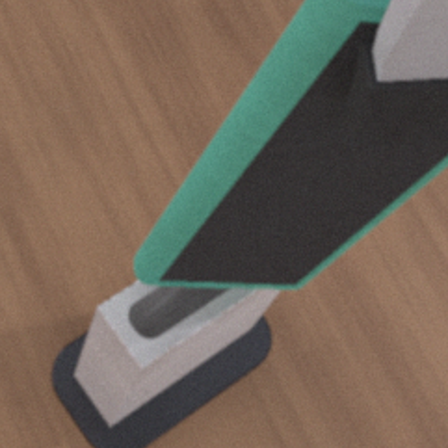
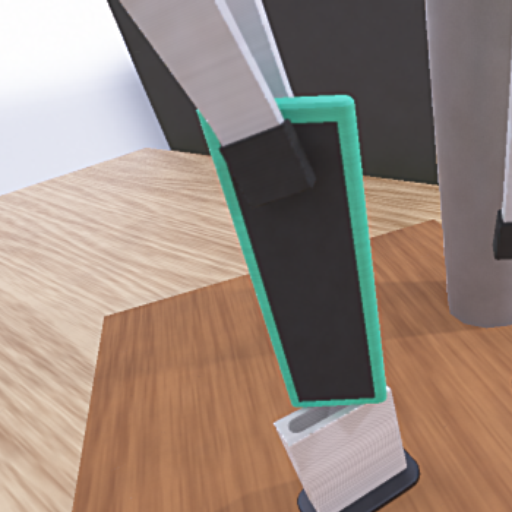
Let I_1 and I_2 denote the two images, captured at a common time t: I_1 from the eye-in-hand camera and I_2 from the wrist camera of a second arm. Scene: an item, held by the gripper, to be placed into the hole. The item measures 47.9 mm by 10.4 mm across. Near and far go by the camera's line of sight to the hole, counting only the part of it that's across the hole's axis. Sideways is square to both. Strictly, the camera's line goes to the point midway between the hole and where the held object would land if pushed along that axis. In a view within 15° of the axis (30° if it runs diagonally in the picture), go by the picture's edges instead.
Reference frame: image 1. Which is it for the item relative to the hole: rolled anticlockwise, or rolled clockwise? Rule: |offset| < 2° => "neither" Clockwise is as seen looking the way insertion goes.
clockwise

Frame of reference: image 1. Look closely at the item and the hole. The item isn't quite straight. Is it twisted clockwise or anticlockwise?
clockwise

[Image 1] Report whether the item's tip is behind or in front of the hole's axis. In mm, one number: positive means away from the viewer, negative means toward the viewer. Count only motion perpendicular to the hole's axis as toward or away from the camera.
3.6

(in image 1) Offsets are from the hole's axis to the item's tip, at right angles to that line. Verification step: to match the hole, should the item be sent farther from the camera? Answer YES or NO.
NO

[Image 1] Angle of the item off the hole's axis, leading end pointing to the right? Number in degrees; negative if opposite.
-5
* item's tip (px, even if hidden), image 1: (220, 270)
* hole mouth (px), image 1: (206, 280)
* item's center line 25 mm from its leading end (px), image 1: (251, 237)
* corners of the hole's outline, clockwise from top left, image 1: (120, 311), (262, 219), (287, 250), (145, 345)
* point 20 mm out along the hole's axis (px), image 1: (223, 251)
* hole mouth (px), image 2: (333, 405)
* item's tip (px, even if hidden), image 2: (339, 399)
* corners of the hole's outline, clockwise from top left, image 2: (284, 423), (368, 378), (379, 389), (293, 436)
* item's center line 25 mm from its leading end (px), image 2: (331, 362)
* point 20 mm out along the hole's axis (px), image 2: (323, 376)
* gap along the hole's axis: 2.0 mm
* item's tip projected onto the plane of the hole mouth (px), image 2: (340, 402)
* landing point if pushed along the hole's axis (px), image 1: (219, 273)

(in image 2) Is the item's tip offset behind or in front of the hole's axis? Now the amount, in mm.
0.8 mm behind

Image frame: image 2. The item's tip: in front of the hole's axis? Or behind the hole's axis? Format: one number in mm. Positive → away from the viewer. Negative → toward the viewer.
0.8
